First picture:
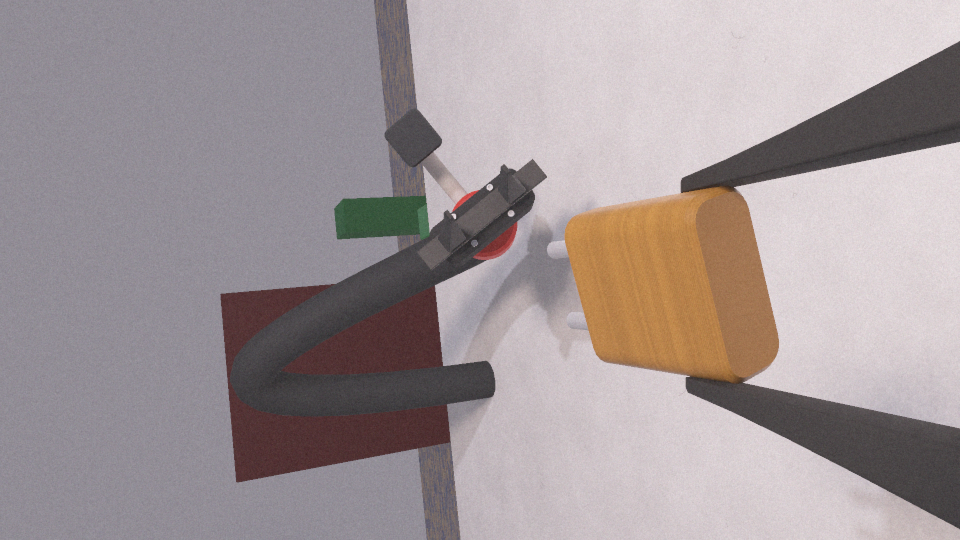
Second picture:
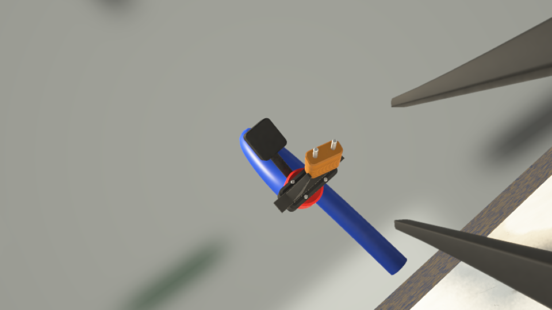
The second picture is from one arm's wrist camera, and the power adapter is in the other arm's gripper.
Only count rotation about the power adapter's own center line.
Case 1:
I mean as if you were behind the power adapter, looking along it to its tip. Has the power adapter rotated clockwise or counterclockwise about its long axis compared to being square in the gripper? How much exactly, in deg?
counterclockwise, 16°

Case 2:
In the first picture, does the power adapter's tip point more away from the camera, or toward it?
away

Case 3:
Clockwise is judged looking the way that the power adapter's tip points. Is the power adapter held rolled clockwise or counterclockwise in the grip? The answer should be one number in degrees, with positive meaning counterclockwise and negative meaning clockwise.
+16

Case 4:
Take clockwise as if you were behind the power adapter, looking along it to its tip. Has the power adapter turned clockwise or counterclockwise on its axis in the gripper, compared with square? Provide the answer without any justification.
counterclockwise

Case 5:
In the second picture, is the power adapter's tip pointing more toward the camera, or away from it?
toward
